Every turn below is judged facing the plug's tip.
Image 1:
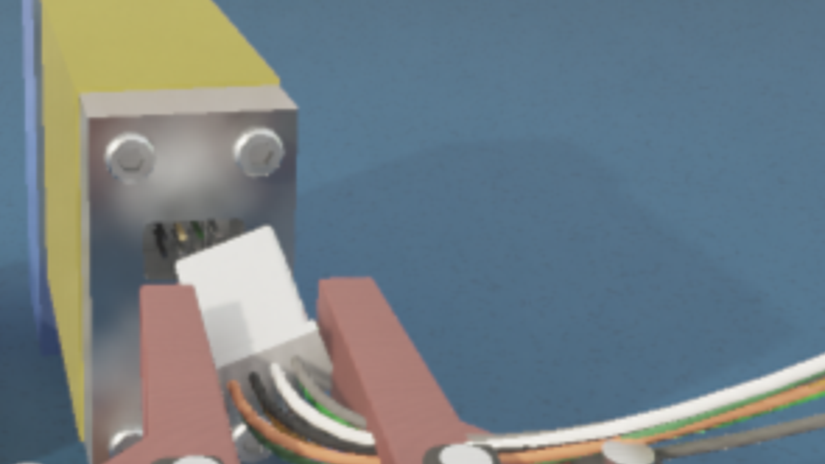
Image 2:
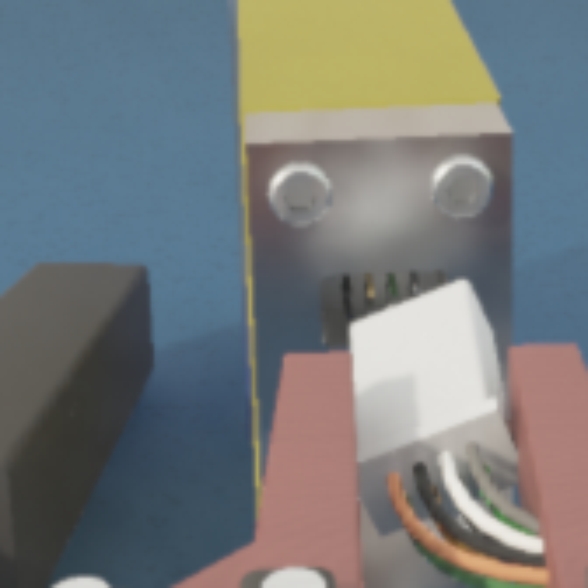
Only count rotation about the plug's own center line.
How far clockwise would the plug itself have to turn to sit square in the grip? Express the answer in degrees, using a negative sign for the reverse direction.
-22.2
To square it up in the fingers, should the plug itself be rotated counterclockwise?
Yes
